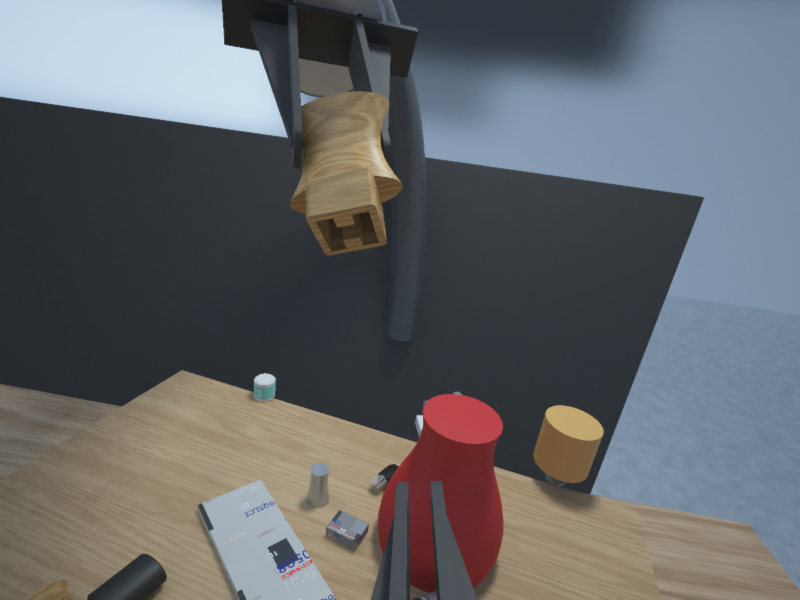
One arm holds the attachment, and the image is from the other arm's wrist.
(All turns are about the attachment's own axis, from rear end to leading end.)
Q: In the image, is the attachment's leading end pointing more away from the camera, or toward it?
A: Toward
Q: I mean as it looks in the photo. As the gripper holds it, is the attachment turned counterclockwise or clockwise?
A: Counterclockwise
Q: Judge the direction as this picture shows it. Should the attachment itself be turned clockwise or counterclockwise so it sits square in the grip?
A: Clockwise
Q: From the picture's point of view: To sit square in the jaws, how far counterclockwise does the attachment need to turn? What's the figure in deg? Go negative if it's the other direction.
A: -24
